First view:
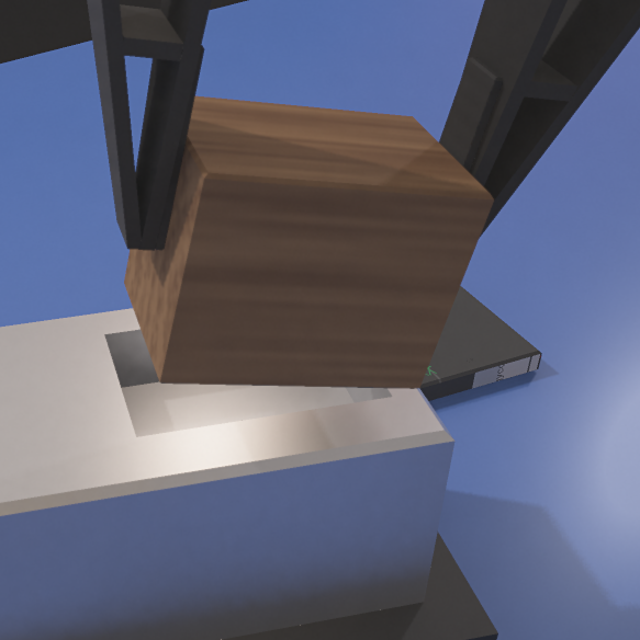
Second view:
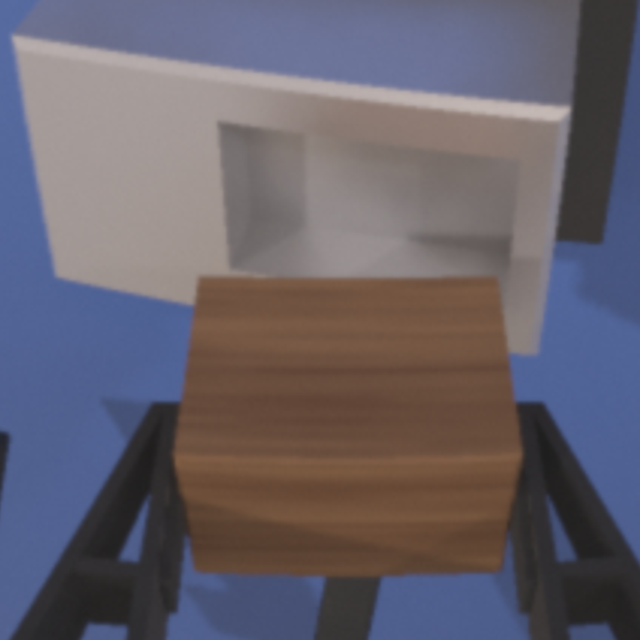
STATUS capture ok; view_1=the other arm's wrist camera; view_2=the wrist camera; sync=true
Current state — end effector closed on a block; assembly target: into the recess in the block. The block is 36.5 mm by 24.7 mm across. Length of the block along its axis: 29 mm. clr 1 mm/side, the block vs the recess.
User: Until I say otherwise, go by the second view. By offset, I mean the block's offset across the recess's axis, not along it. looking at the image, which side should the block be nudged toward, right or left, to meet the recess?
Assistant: left
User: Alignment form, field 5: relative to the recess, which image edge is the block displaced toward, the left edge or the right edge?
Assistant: Right edge
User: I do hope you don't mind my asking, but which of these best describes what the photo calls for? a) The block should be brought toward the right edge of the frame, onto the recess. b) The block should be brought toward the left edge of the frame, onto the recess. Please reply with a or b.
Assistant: b
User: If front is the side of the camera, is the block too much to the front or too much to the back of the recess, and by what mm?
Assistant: Too much to the back, 10.4 mm.
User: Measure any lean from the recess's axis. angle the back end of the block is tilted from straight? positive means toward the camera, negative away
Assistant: +2.4°
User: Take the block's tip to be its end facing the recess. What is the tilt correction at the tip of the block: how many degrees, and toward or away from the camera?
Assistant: 2.4° toward the camera
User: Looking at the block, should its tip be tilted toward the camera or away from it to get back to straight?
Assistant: toward
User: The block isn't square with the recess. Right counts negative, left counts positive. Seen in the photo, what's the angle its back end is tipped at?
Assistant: -11.7°
